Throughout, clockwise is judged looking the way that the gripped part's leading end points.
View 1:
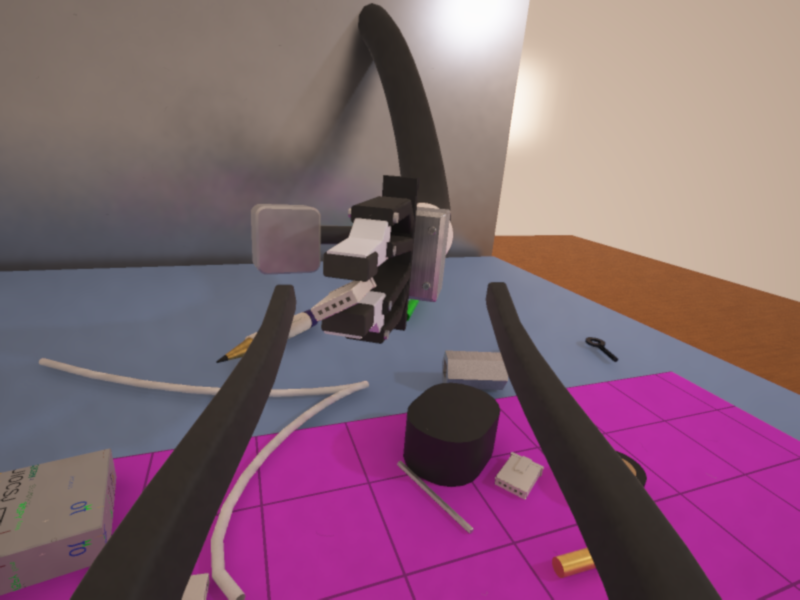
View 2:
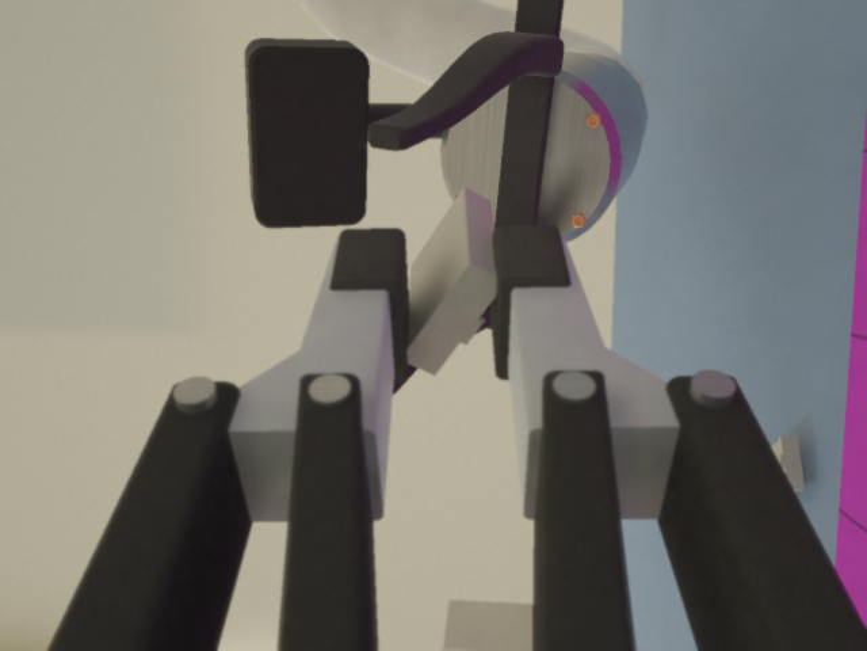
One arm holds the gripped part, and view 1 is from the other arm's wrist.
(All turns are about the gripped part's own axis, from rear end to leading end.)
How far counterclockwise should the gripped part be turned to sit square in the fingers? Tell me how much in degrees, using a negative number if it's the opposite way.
32

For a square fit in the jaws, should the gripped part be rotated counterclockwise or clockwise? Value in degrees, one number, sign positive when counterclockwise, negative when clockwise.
32

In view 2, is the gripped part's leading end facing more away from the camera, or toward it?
Away
